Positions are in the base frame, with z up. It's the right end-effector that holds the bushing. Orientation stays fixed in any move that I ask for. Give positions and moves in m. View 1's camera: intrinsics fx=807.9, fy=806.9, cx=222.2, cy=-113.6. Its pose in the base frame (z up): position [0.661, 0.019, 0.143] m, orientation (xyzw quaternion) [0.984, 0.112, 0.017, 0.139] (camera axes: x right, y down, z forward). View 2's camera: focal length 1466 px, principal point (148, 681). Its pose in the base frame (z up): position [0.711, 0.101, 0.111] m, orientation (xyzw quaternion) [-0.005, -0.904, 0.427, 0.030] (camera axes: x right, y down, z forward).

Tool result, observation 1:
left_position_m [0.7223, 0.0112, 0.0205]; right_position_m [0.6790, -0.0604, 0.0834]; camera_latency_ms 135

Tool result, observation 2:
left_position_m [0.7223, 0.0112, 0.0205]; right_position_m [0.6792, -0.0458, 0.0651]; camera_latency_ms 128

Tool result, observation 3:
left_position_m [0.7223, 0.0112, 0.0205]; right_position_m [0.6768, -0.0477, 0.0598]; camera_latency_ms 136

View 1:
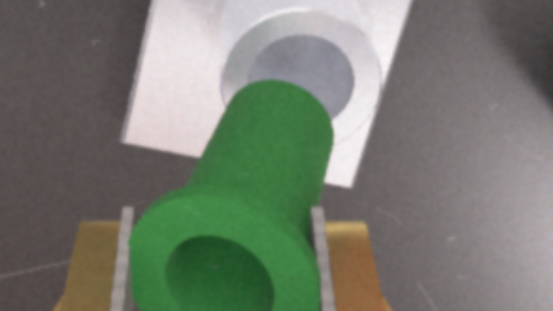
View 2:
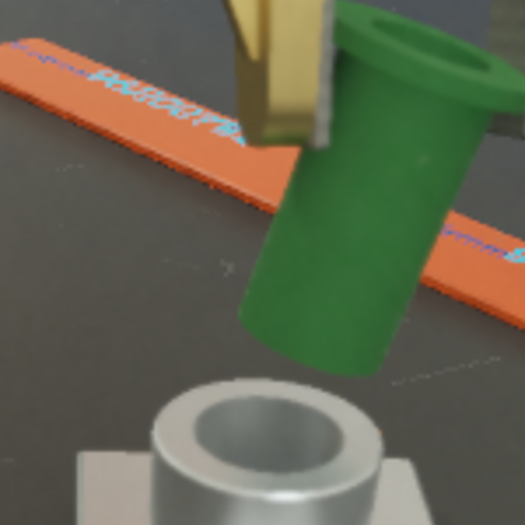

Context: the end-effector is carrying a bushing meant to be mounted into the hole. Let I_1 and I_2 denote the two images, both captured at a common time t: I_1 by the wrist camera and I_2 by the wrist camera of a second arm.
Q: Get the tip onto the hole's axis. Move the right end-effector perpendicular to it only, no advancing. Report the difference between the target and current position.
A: [0.0037, 0.0029, 0.0000]
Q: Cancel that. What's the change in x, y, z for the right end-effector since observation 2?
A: [-0.0024, -0.0019, -0.0053]
